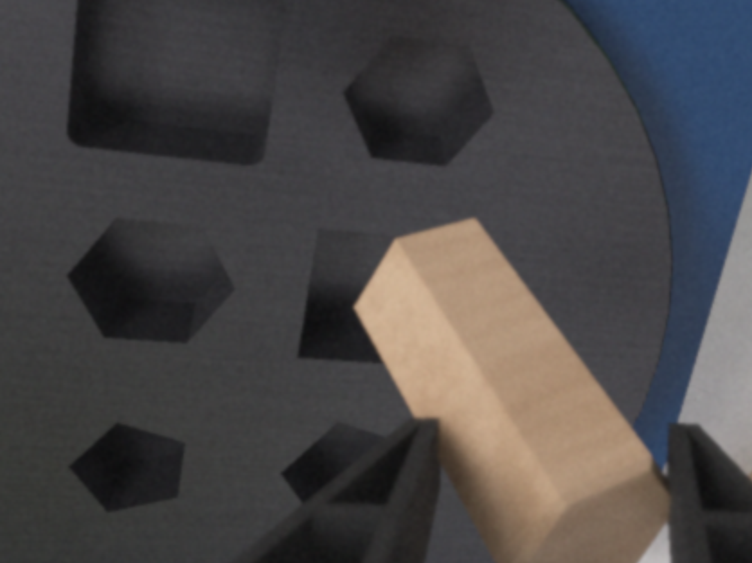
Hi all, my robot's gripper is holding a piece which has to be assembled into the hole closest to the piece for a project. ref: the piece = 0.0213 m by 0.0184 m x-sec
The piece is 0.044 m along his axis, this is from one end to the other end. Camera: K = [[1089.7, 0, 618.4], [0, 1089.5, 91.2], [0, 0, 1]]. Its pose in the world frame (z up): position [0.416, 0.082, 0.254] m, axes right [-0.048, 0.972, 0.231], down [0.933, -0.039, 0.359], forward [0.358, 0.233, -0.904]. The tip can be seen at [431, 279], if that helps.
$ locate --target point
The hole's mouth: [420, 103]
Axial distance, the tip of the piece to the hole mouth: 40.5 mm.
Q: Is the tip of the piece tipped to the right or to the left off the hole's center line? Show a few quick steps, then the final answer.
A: Tip at [431, 279]
30 mm back along its center line: [538, 445]
If it were straight, that would be at [452, 426]
The difference has a component of 82.6 px to the right
At about 9.37 px/mm, that's 82.6 / 9.37 = 8.8 mm
Its rear end leans asin(8.8 / 30) = 17° that way, so its tip points to the left
Final answer: Left

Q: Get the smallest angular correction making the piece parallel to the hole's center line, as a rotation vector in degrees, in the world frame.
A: [19, -11, 0]

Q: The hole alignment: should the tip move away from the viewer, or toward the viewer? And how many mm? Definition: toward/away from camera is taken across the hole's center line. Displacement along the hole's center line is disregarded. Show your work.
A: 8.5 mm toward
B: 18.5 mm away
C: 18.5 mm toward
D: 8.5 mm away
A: Tip at [431, 279], hole at [420, 103]
Gap along the axis ≈ 40.5 mm
Pushed straight in, it lands at [412, 152]
Its miss has a component of 47.8 px away from the viewer
Scale that way ≈ 5.65 px/mm
Offset = 47.8 / 5.65 = 8.5 mm
Final answer: A

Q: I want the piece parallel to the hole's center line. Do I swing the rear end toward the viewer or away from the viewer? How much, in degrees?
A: Toward, 13°

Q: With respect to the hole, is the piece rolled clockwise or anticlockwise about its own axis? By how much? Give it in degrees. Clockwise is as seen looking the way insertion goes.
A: Anticlockwise, 11°

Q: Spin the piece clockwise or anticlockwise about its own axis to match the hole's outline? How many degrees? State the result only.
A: Clockwise, 11°

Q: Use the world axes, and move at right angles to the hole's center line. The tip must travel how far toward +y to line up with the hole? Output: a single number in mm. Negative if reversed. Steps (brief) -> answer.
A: Move to the right ≈ 2.5 mm, along [-0.13, 0.99, 0.00]
Move away from the viewer ≈ -8.5 mm, along [0.99, 0.13, 0.00]
y: 2.5 × 0.99 + -8.5 × 0.13 = 1.4 mm
Final answer: 1.4

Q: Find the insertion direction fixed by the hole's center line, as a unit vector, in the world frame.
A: [0.00, 0.00, -1.00]

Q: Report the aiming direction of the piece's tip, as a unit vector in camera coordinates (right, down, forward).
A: [-0.52, -0.49, 0.70]

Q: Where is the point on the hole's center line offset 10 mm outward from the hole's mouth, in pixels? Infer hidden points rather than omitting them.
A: [424, 127]
